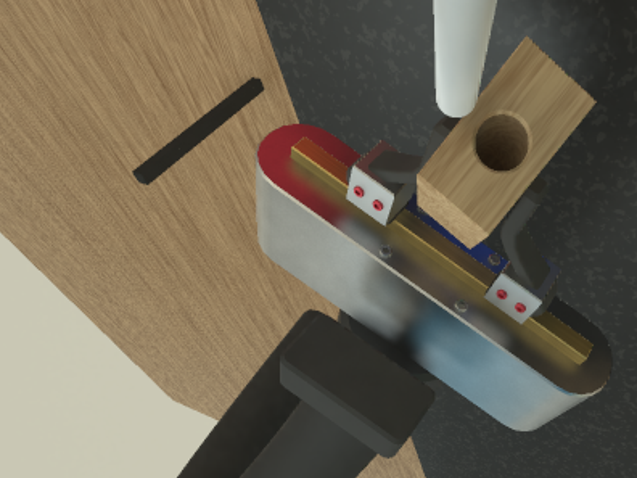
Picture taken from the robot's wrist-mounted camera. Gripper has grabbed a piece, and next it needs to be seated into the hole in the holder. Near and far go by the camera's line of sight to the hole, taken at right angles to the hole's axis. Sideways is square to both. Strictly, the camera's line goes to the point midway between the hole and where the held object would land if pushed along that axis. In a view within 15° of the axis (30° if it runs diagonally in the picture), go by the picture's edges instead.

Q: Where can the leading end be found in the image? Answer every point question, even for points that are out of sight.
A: (456, 97)
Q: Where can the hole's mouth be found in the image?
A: (502, 142)
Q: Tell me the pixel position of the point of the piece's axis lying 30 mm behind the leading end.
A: (461, 36)
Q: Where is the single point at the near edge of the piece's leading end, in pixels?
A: (450, 115)
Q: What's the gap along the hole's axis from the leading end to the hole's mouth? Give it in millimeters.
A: 3 mm
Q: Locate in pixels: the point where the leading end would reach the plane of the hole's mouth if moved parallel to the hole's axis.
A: (455, 101)
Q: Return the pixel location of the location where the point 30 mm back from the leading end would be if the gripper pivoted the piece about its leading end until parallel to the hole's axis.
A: (468, 36)
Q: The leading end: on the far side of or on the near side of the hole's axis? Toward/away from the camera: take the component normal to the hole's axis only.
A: far side
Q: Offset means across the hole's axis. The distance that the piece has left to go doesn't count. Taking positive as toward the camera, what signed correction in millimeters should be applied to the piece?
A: +5 mm
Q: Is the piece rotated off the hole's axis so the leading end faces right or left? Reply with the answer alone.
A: right
